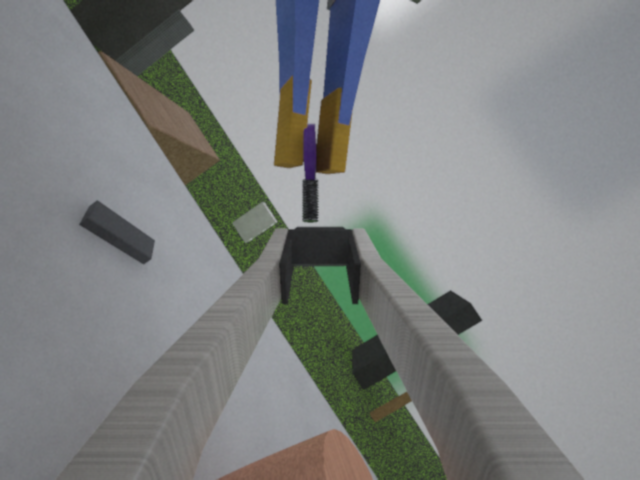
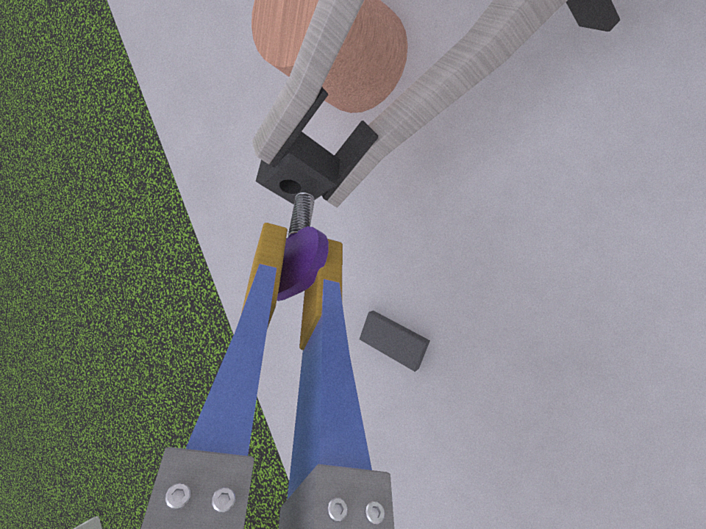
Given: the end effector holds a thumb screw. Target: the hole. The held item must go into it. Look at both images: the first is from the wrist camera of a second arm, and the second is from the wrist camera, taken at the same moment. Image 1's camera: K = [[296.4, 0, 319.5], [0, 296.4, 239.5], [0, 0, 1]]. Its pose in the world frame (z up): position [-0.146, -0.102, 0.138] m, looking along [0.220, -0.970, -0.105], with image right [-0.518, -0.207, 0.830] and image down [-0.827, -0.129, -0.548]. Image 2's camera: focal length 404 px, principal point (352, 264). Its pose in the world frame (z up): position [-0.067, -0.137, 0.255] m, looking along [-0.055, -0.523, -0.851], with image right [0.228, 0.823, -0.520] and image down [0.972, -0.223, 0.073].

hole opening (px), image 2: (290, 187)
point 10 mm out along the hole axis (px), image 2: (286, 206)
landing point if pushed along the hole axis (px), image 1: (310, 229)
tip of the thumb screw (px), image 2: (305, 198)
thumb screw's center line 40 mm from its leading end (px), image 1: (310, 138)
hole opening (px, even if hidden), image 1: (322, 231)
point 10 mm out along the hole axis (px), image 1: (322, 210)
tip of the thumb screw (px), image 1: (310, 221)
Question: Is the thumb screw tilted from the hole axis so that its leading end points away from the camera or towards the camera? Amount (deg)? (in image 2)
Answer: 0 degrees
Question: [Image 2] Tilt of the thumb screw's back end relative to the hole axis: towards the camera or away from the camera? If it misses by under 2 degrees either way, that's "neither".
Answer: neither
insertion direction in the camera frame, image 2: [0.08, -0.86, 0.50]
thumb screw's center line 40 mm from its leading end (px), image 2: (289, 286)
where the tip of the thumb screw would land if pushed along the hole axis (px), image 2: (306, 190)
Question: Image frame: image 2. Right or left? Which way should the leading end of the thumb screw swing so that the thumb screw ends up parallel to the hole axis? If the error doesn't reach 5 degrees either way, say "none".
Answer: none
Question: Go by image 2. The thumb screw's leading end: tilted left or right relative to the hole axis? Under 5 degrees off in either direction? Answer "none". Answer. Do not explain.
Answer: none
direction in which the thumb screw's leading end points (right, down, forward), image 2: [0.08, -0.86, 0.50]
